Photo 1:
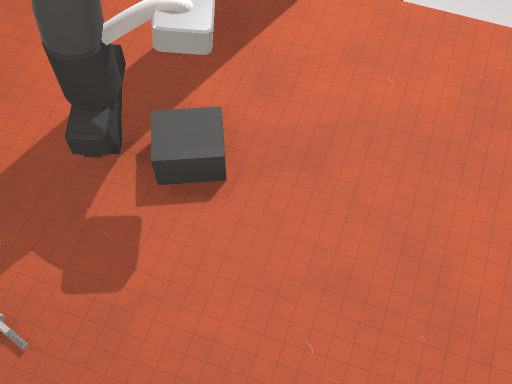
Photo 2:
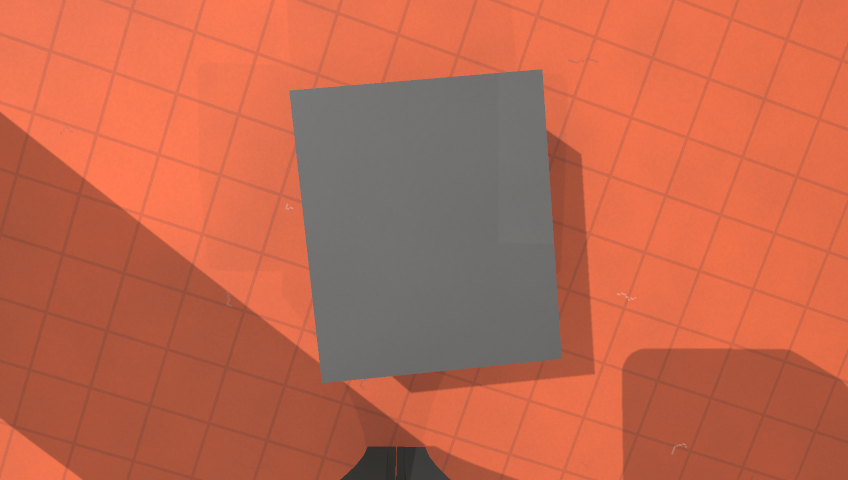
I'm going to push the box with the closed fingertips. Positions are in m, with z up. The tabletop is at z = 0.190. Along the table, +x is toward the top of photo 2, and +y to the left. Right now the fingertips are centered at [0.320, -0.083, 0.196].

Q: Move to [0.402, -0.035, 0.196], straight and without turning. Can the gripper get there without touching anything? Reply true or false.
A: false

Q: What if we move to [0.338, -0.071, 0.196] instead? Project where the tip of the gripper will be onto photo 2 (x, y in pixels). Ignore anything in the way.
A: [352, 403]

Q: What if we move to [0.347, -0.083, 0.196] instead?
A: [395, 373]
